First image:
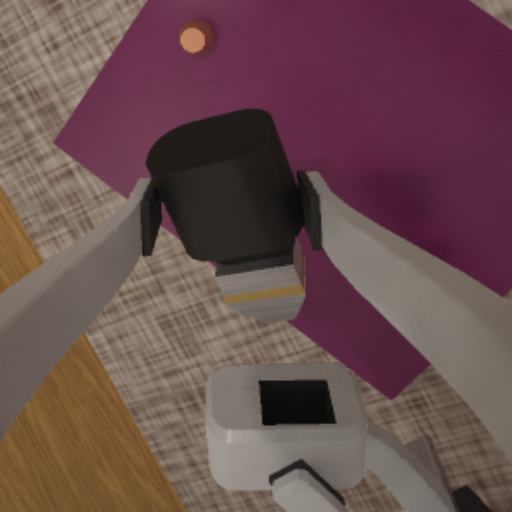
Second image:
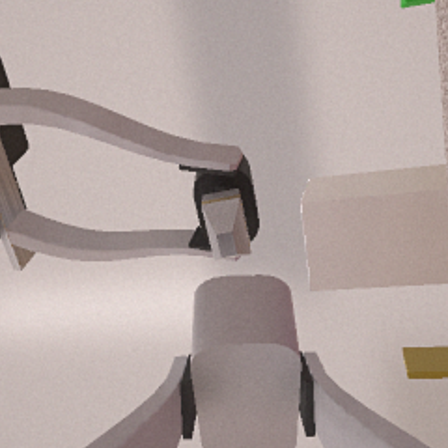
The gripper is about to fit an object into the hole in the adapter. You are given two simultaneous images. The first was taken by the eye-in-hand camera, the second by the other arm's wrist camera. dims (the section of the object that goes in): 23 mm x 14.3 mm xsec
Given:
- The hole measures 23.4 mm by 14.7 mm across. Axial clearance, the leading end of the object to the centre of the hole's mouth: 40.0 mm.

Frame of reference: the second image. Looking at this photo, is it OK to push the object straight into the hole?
No. Swing the object's tail end 17° nearer to the camera, pivoting on its tip. Roll it 9° anticlockwise, as seen from its tail end. Shift the object 2 mm to the right and 5 mm nearer to the camera. Then guide it straight in.
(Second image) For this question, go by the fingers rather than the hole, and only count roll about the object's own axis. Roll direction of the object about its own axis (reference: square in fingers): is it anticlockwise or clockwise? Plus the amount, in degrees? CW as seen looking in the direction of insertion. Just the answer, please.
clockwise, 9°
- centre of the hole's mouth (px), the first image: (295, 401)
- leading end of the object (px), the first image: (280, 312)
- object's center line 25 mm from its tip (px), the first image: (253, 249)
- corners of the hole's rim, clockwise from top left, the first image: (258, 380), (326, 379), (336, 423), (262, 425)
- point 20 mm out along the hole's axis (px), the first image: (295, 355)
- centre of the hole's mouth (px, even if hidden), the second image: (235, 325)
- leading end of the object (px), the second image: (226, 244)
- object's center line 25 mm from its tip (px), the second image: (226, 217)
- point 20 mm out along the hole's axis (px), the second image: (234, 275)
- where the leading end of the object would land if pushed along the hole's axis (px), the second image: (228, 336)
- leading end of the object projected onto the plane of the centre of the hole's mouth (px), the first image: (281, 409)
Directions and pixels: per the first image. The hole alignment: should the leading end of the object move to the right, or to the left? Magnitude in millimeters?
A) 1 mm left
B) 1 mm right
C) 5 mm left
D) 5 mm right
D
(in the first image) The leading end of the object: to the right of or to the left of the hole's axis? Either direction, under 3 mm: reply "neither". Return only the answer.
left
